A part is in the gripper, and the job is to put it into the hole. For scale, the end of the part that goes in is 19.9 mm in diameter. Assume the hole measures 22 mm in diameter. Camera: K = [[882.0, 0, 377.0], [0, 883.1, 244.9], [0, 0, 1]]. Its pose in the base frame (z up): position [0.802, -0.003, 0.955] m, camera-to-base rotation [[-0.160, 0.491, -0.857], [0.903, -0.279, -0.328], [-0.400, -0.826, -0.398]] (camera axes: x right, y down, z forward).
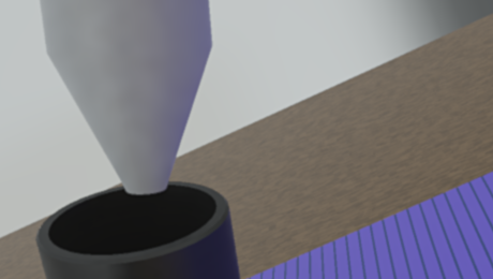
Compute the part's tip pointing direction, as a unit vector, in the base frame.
[0.21, -0.34, -0.92]

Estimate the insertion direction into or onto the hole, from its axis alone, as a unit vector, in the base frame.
[0.04, -0.33, -0.94]

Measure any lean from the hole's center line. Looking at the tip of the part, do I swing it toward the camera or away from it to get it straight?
Away

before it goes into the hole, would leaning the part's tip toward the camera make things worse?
yes

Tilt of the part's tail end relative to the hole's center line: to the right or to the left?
Right

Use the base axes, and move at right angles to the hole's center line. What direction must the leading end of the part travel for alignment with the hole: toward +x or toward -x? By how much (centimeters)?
0.0 cm

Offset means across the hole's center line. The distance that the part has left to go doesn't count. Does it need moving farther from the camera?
Yes.

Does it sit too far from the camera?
No.

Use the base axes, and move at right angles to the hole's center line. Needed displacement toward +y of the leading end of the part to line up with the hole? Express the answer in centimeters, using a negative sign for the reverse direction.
-0.3

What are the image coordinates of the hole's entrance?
(133, 217)

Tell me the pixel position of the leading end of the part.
(146, 189)

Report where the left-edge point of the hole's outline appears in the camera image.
(48, 232)

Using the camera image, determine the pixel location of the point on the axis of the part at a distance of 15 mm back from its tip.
(134, 72)

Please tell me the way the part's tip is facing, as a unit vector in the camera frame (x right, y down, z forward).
[0.03, 0.95, 0.30]

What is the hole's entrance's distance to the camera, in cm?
12.2 cm

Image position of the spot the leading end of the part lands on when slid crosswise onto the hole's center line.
(127, 188)

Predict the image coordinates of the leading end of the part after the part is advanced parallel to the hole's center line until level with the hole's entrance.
(152, 217)
